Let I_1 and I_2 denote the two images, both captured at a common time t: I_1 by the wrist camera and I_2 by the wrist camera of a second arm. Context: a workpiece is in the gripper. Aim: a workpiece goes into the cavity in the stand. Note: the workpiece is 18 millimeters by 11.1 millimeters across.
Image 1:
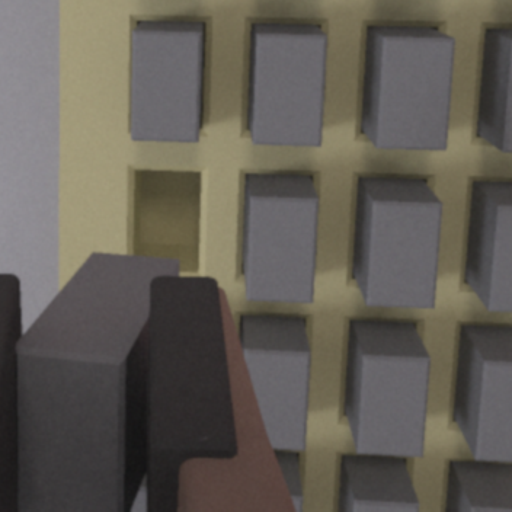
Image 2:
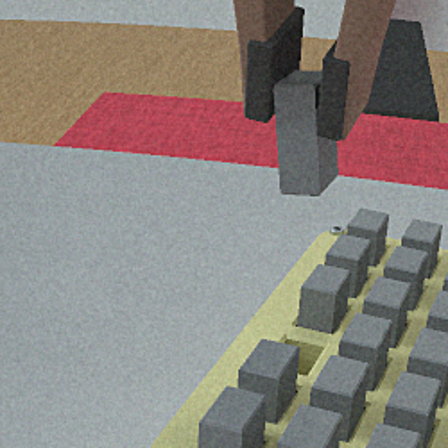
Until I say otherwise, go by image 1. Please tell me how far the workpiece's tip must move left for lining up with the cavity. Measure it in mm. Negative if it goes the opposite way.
-1.7
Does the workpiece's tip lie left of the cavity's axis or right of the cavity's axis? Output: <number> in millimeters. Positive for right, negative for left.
-1.7
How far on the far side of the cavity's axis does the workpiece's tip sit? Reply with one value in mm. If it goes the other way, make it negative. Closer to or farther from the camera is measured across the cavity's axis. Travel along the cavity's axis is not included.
-2.3
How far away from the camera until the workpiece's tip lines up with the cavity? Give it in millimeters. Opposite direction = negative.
2.3
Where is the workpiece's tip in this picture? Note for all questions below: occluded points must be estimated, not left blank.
(135, 322)
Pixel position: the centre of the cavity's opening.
(166, 223)
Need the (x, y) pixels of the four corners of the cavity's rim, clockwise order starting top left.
(133, 170), (201, 173), (198, 274), (132, 272)
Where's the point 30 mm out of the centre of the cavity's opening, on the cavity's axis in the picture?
(156, 281)
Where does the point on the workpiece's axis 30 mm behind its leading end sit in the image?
(68, 439)
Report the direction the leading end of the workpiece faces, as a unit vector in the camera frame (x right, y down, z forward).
[0.21, -0.18, 0.96]
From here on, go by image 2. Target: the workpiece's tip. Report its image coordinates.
(310, 185)
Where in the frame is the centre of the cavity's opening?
(296, 354)
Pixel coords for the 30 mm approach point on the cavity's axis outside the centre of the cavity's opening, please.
(305, 261)
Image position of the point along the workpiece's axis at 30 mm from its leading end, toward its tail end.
(304, 78)
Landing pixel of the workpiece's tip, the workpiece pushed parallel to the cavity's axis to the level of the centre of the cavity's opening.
(295, 349)
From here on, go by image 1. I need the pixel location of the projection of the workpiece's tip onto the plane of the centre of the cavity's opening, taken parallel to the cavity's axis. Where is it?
(159, 209)
